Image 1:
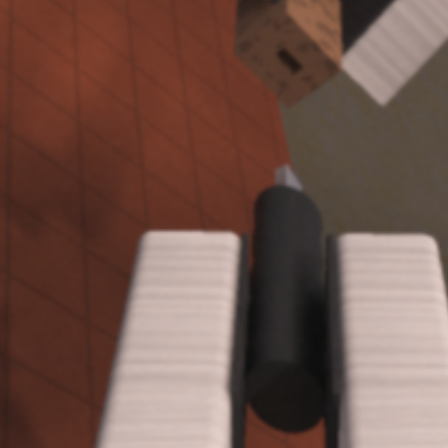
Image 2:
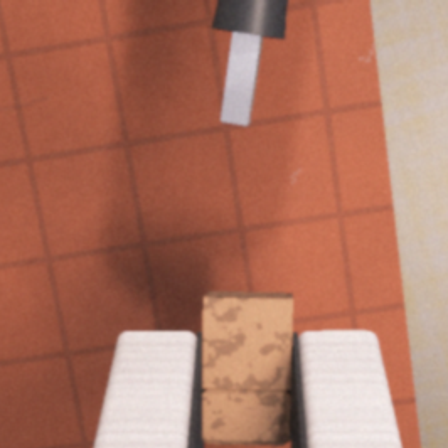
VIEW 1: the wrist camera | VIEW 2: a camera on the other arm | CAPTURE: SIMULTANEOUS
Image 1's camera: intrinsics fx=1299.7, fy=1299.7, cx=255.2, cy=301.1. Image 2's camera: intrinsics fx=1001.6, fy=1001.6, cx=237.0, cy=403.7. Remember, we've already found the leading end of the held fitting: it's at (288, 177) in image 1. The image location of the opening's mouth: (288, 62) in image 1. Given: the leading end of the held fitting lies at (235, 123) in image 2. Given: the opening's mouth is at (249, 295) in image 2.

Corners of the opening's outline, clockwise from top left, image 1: (272, 56), (284, 47), (303, 67), (292, 76)
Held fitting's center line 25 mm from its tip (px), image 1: (287, 260)
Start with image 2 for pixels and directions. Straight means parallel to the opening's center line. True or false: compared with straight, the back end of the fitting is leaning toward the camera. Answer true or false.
true
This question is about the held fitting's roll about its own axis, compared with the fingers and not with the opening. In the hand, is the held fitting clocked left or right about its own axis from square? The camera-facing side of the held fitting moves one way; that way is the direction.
Right
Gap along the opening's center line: 2.71 cm
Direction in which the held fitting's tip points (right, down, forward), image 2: [-0.15, 0.94, 0.32]
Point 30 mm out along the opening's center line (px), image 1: (286, 170)
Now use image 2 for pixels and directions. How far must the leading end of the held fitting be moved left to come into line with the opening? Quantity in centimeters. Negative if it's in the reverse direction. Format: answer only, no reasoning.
-0.27
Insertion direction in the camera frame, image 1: [0.03, -0.67, 0.74]
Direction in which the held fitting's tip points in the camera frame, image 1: [0.03, -0.52, 0.85]
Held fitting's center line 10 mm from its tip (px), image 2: (244, 57)
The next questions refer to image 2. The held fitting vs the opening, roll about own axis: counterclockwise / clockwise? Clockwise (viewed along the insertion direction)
Clockwise
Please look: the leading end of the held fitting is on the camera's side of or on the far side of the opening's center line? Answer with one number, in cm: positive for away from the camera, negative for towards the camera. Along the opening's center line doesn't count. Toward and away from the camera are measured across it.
0.21
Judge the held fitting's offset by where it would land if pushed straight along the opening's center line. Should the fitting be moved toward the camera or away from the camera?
toward the camera
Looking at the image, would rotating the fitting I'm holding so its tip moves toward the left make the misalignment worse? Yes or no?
Yes
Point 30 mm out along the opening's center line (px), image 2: (253, 103)
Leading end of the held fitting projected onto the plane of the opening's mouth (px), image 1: (290, 79)
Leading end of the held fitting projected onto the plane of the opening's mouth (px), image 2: (232, 293)
